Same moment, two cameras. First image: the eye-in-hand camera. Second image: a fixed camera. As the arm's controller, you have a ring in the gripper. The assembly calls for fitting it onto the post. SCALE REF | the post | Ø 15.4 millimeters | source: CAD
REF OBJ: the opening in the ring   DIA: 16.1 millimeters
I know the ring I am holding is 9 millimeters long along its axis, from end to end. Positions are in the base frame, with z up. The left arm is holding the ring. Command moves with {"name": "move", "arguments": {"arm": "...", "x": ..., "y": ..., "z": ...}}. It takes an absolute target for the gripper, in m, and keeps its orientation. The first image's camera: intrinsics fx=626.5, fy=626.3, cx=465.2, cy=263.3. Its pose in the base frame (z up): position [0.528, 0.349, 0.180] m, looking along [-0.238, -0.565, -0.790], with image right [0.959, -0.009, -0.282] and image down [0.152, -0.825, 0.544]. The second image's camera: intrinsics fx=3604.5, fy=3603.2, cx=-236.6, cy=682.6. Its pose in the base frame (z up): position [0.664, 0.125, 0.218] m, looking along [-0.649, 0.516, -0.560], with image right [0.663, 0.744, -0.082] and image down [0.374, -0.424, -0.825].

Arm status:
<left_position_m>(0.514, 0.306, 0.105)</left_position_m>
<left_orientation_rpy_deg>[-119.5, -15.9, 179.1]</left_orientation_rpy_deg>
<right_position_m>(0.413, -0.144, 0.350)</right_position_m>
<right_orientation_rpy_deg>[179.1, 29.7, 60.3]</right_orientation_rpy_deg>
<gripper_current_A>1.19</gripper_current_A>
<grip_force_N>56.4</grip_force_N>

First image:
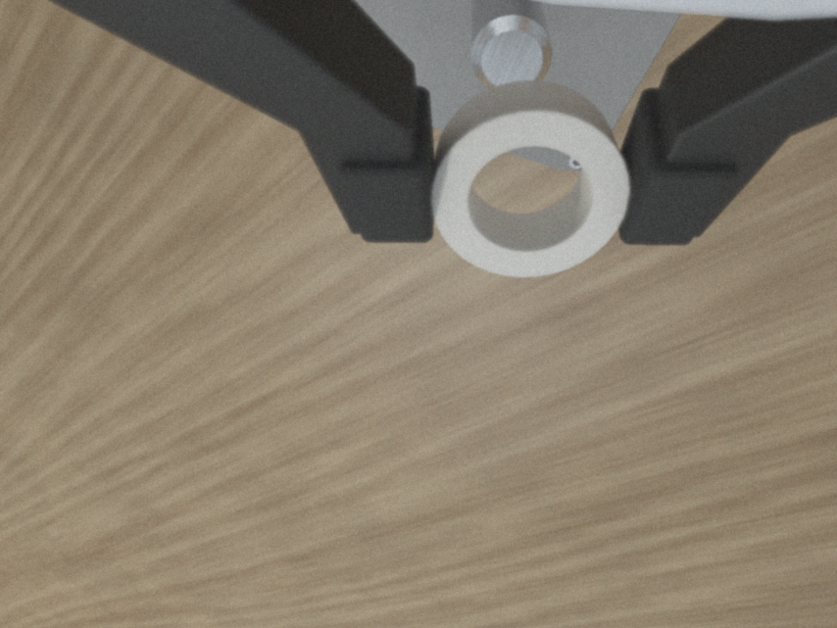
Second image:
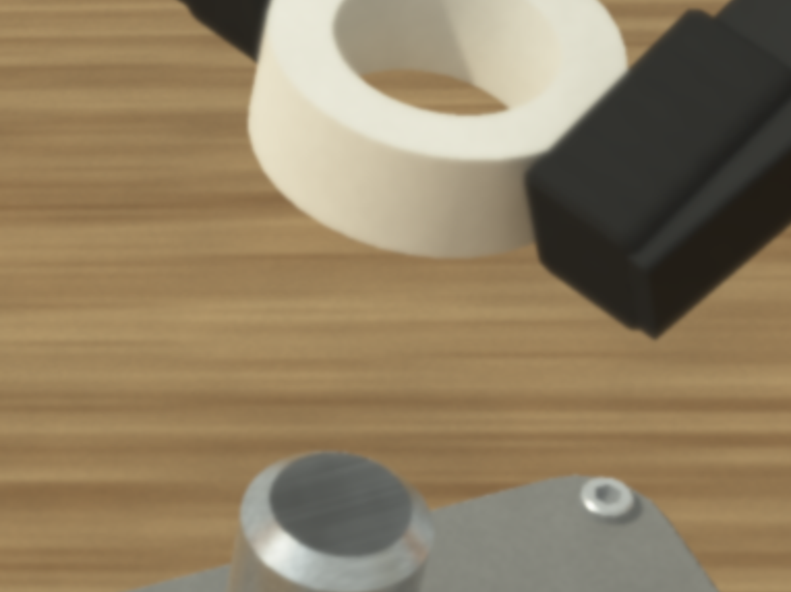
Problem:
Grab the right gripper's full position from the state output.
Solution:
(0.413, -0.144, 0.350)
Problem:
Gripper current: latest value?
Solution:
1.19 A
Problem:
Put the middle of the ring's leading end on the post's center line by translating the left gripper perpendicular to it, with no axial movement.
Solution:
{"name": "move", "arguments": {"arm": "left", "x": 0.514, "y": 0.305, "z": 0.105}}
